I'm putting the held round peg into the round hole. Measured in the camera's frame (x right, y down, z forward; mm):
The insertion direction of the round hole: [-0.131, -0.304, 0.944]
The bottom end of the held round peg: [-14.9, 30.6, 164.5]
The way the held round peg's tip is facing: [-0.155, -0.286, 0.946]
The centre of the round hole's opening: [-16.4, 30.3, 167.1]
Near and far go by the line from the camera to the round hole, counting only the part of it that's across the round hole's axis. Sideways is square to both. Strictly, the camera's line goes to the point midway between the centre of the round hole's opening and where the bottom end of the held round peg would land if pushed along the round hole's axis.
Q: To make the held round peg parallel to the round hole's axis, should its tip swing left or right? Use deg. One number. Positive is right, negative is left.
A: 1
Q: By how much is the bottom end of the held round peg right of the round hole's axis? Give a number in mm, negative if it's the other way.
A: 1
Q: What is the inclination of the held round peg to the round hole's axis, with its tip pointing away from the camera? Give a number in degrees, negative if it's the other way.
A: 1
